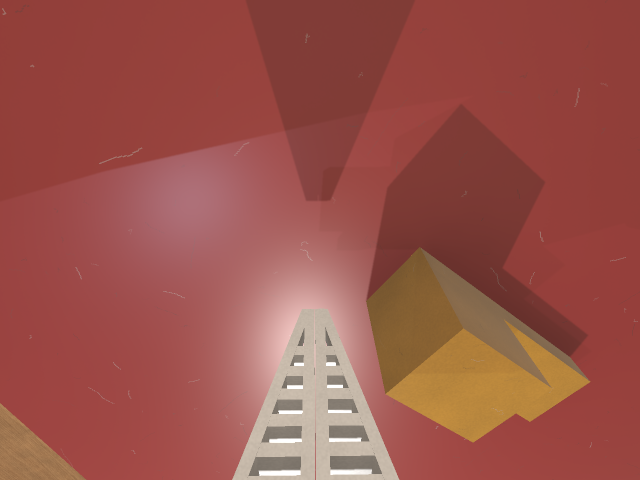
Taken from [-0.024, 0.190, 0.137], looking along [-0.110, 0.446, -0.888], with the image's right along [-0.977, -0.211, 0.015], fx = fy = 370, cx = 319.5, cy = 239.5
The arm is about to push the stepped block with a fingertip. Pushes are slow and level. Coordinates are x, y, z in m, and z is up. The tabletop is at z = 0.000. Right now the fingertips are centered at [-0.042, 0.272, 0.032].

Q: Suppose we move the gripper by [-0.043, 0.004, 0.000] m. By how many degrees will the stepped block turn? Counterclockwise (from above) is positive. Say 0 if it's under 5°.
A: 0
